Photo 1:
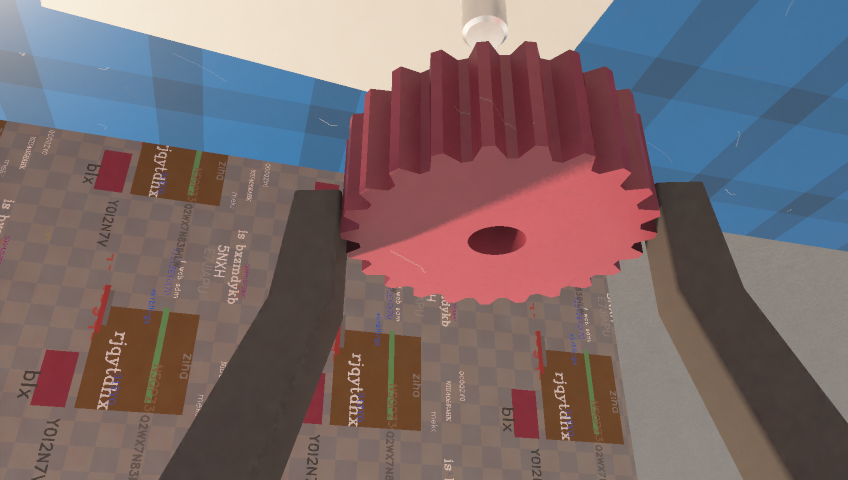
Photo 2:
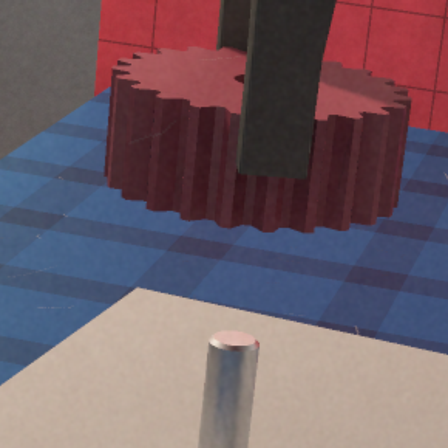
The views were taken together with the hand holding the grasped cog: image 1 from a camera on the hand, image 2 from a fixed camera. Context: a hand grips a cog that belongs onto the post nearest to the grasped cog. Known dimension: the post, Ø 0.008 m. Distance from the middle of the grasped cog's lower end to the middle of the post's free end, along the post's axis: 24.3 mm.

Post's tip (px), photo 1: x=485, y=36
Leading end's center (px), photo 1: x=491, y=148
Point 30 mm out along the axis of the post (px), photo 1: x=494, y=178
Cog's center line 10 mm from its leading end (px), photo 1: x=494, y=202
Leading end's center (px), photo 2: x=250, y=187
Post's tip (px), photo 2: x=234, y=338
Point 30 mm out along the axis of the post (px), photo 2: x=254, y=151
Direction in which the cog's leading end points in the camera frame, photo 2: [-0.09, 0.93, 0.36]
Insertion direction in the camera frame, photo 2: [-0.10, 0.93, 0.36]
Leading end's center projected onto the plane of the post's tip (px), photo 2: x=234, y=337
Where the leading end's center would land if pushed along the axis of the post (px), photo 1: x=484, y=36
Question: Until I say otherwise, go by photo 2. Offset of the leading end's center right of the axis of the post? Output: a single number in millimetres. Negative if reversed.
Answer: 0.0
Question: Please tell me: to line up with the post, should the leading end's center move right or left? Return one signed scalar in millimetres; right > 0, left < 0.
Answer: 0.0
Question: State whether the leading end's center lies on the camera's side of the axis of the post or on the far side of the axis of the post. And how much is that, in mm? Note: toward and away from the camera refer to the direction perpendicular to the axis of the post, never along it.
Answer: 0.2 mm to the far side
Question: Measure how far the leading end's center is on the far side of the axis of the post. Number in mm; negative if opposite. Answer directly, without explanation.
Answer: 0.2
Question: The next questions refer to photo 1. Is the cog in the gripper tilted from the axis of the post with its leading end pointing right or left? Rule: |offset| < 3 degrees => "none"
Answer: none
